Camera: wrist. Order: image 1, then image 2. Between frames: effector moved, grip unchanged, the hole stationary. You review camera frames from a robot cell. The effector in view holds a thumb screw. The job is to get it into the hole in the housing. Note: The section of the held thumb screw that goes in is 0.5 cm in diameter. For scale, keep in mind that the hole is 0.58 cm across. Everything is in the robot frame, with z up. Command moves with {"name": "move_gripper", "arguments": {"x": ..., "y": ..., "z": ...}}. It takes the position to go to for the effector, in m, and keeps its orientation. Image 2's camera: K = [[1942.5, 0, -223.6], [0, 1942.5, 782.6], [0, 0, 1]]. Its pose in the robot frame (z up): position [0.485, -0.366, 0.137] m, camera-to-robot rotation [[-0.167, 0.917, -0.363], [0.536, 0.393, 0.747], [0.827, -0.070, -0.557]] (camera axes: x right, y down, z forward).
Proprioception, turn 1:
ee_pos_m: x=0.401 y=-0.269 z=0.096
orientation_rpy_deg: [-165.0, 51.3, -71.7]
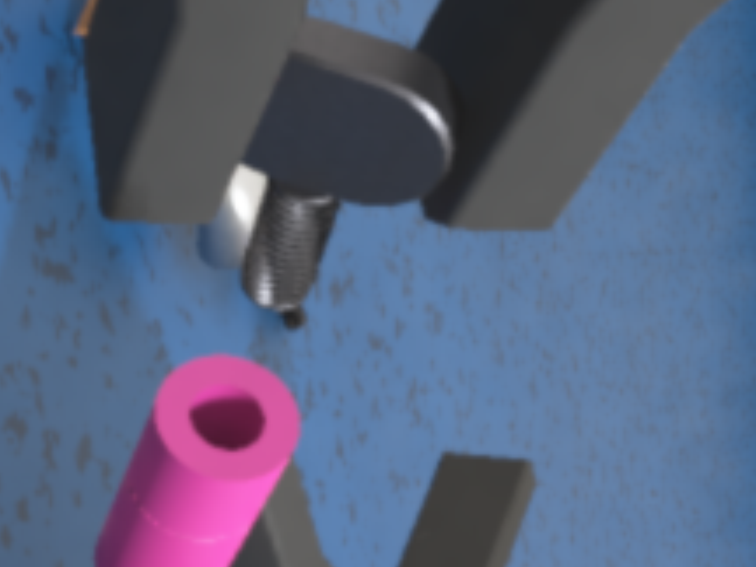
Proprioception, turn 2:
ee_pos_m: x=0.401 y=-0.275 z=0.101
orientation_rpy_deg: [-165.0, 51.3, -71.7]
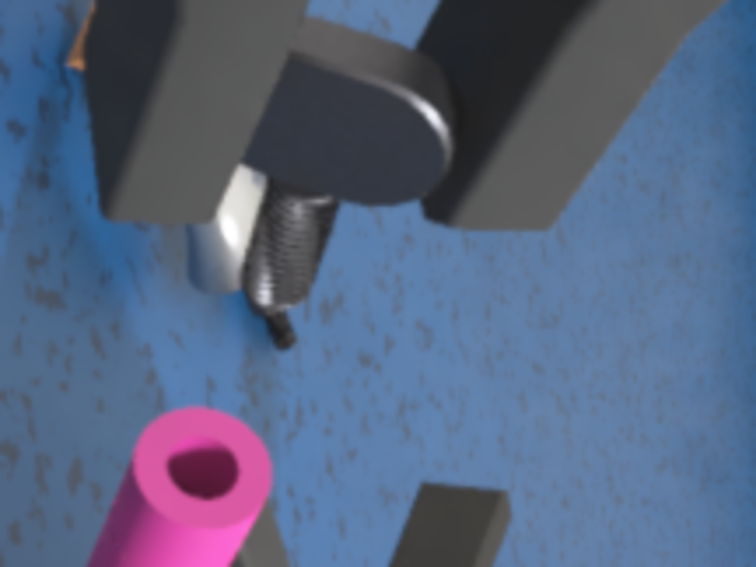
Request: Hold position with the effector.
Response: {"name": "move_gripper", "arguments": {"x": 0.401, "y": -0.275, "z": 0.101}}
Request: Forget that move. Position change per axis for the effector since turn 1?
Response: x=0.000 y=-0.006 z=0.005
